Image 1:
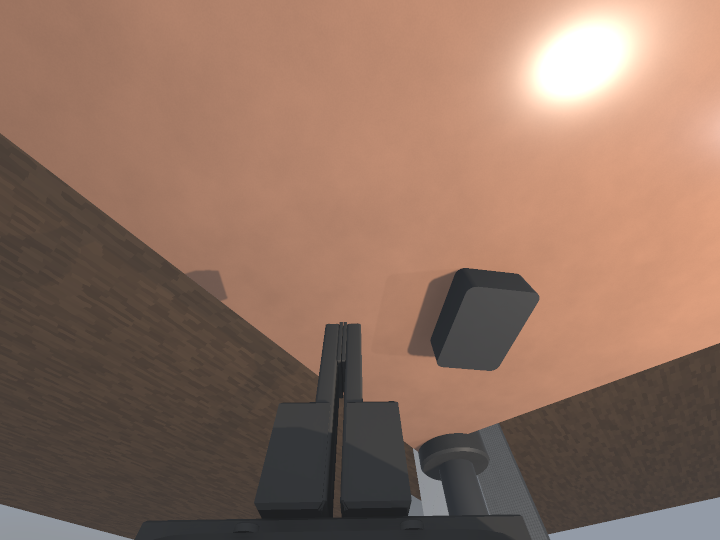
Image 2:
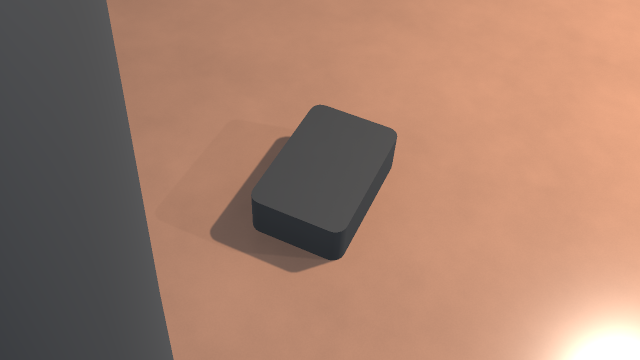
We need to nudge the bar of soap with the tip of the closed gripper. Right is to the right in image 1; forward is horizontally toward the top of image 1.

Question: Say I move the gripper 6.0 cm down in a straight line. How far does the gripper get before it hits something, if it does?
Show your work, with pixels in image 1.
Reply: Path of the gripper's tip: (344, 340) to (347, 270)
Height above the table: 10.0 cm to 4.0 cm
Nothing is in the way.
Answer: All the way
